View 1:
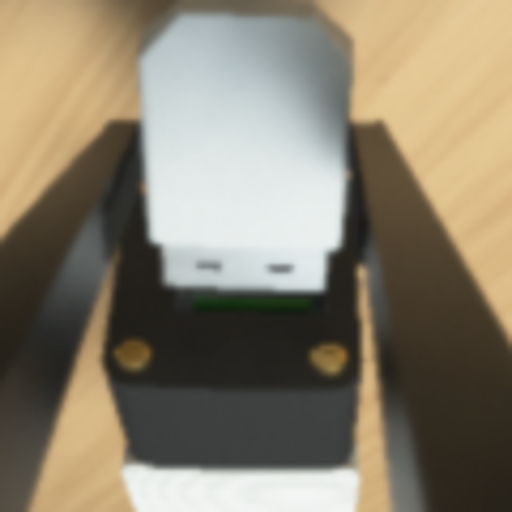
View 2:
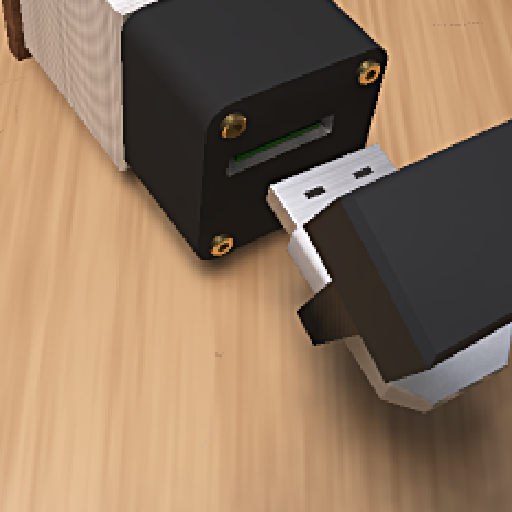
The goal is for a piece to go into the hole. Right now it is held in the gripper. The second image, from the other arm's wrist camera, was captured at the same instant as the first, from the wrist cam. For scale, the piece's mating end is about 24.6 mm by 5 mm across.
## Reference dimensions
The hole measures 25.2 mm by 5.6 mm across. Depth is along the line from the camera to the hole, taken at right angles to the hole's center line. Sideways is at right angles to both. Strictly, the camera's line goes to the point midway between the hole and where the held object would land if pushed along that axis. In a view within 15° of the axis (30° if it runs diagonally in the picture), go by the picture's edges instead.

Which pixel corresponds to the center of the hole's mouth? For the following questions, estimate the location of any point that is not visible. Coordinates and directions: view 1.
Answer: [251, 299]

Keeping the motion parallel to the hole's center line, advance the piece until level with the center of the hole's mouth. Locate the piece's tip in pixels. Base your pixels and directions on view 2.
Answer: [286, 128]

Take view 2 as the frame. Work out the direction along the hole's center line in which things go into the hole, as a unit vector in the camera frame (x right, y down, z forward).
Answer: [-0.51, -0.76, 0.40]

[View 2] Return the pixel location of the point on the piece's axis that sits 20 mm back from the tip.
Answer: [379, 254]

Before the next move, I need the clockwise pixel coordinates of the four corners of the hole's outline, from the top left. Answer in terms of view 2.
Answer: [229, 158], [334, 113], [330, 132], [227, 176]

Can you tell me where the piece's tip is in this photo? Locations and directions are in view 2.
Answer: [322, 170]

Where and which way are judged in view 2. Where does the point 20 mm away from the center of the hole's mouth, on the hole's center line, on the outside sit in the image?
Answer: [341, 213]

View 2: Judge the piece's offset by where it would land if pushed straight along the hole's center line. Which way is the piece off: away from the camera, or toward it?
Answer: toward

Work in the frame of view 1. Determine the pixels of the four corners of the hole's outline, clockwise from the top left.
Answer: [178, 284], [325, 286], [326, 312], [175, 310]

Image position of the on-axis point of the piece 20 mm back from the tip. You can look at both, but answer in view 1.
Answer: [245, 181]

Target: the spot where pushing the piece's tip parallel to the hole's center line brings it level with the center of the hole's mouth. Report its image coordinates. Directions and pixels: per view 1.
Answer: [247, 320]

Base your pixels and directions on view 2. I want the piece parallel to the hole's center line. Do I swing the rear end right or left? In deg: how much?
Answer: Right, 6°

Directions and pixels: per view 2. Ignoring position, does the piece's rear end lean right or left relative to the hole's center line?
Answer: Left

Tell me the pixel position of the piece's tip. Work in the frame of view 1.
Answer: [244, 277]

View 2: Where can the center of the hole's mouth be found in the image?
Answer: [281, 144]

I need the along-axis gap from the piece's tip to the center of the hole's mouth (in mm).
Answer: 12.1 mm

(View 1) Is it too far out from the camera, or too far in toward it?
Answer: Too far in toward the camera, 4.3 mm.

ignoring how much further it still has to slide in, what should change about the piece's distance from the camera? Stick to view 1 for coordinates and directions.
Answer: make it farther
